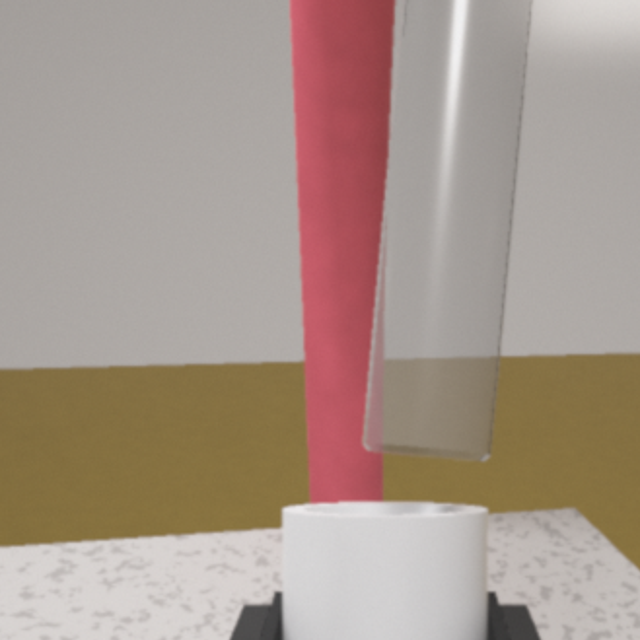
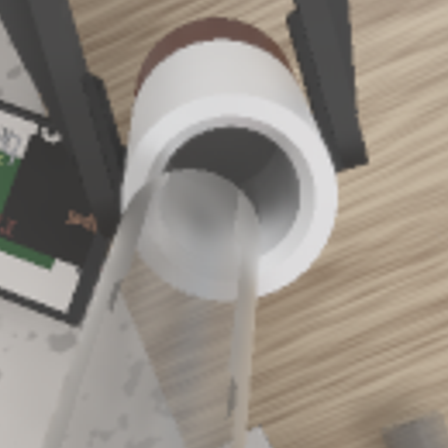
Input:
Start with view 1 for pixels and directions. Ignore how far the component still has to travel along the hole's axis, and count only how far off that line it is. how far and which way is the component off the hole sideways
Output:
6 mm right
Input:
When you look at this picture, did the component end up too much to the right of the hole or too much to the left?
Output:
right
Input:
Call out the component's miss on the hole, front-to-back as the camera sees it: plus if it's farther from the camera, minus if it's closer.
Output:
+1 mm
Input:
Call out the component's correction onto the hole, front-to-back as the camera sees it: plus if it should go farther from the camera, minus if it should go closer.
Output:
-1 mm
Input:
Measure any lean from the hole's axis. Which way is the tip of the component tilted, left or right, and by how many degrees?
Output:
Left, 5.2 degrees
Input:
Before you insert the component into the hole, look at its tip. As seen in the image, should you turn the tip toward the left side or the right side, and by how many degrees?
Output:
The right side, 5.2 degrees
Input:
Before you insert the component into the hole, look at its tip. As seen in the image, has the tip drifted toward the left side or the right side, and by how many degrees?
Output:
The left side, 5.2 degrees
